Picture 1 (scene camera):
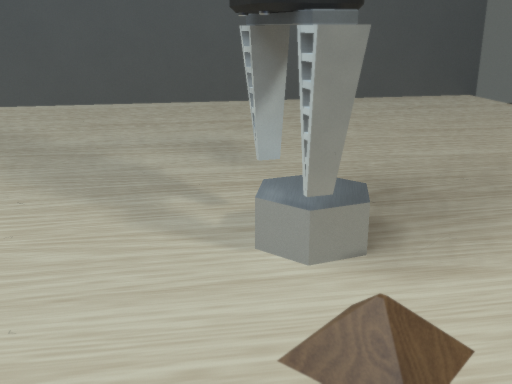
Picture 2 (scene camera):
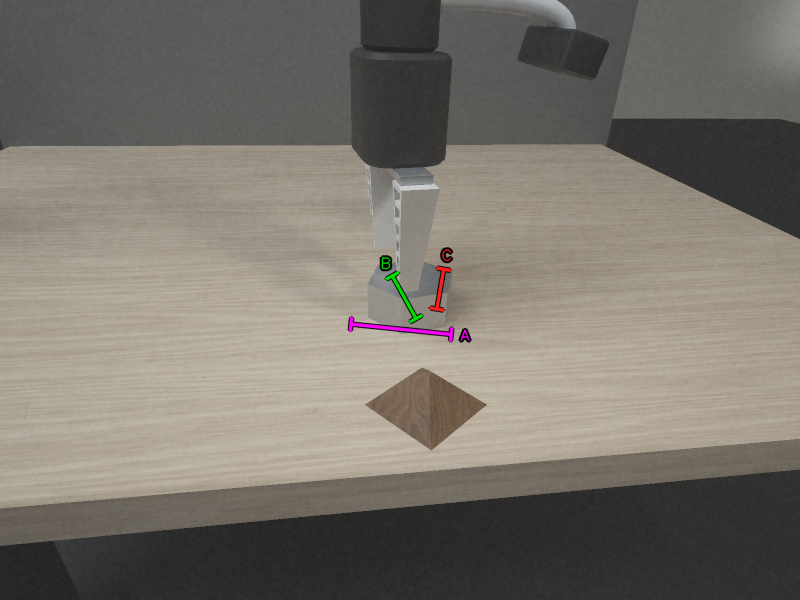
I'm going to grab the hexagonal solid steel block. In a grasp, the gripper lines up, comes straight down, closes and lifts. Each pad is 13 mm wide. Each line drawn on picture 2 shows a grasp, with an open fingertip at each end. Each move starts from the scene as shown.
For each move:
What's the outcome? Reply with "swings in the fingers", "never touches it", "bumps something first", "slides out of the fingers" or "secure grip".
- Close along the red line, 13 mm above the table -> bumps something first
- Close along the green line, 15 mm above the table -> secure grip
